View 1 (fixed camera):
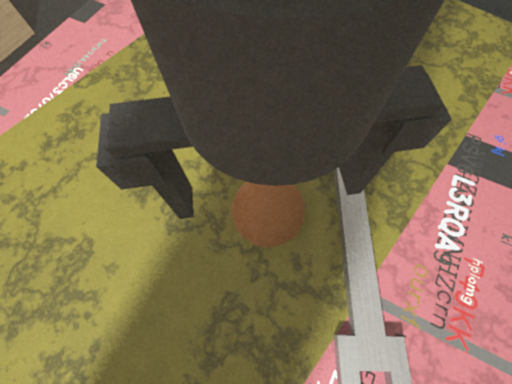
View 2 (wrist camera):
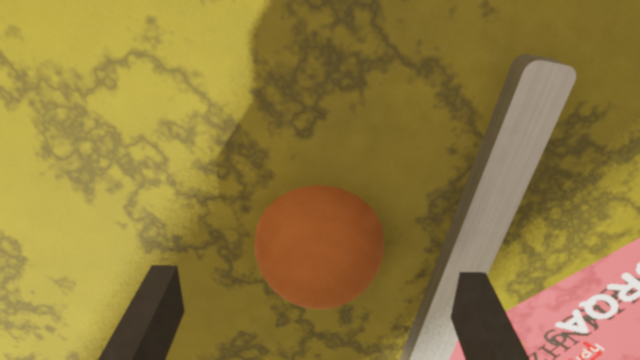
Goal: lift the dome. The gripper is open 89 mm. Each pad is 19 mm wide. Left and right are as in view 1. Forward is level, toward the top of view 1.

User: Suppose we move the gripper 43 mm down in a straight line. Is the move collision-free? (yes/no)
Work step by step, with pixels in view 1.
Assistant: Path of the gripper's tip: (268, 192) to (267, 215)
Height above the table: 29 mm to -14 mm
After 21 mm, a finger hits the wrench at (347, 204).
Answer: no
